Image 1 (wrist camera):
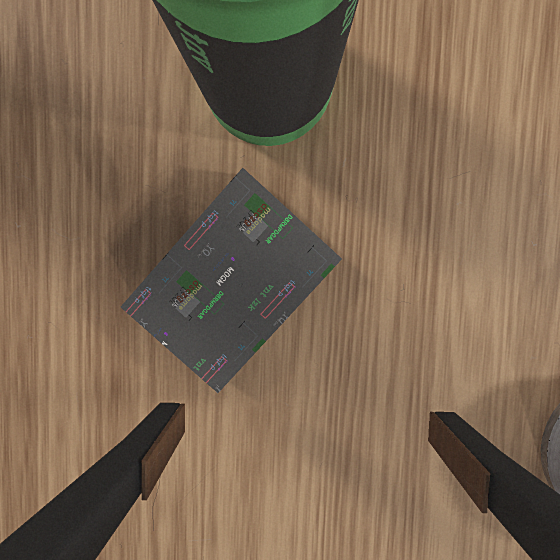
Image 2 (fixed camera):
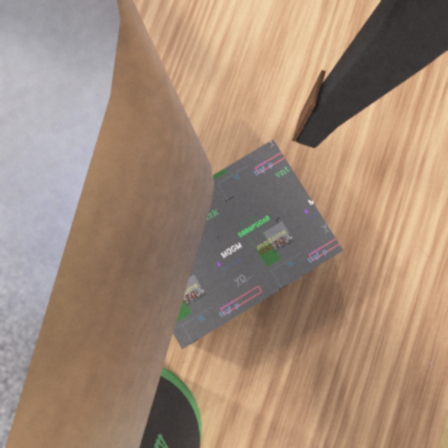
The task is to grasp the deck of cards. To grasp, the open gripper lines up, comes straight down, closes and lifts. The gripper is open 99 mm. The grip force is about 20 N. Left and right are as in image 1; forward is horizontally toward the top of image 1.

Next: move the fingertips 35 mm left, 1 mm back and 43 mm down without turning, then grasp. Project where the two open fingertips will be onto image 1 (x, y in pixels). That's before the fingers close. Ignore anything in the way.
(142, 381) and (329, 387)

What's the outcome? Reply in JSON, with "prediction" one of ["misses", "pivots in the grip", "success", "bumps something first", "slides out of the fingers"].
{"prediction": "slides out of the fingers"}

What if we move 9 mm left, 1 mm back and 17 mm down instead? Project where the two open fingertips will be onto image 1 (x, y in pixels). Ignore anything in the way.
(176, 403) and (394, 410)
